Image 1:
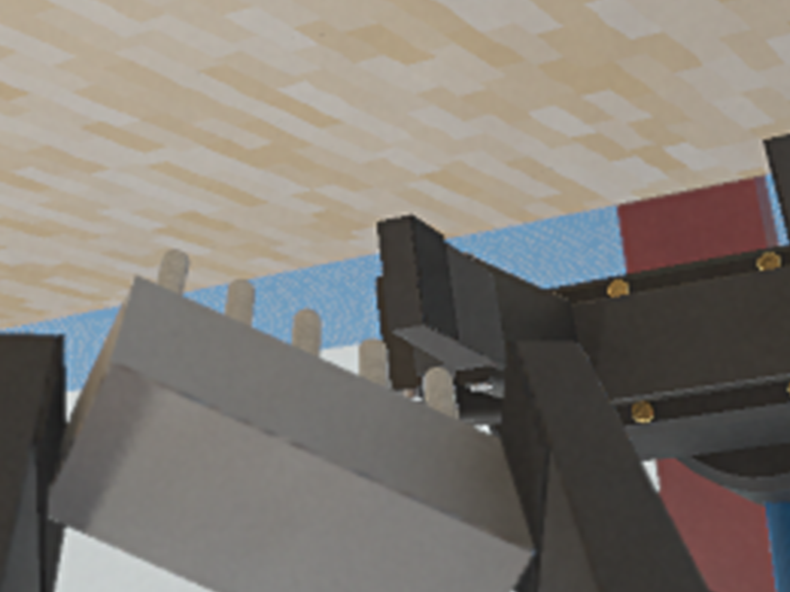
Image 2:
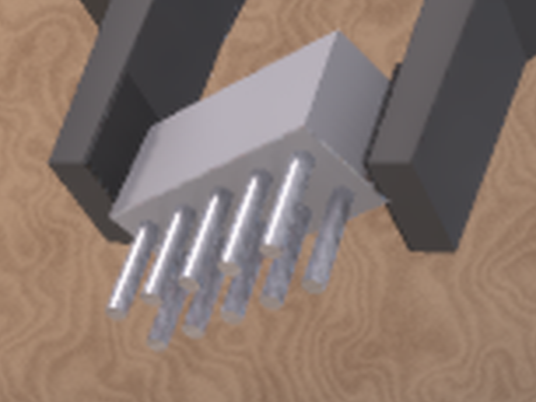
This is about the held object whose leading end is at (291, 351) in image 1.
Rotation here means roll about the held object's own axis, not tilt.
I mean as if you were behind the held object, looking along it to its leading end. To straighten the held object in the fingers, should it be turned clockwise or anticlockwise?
anticlockwise
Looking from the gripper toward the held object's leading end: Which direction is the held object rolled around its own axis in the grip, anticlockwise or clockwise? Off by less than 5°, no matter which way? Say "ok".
clockwise
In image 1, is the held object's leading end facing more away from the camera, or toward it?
away
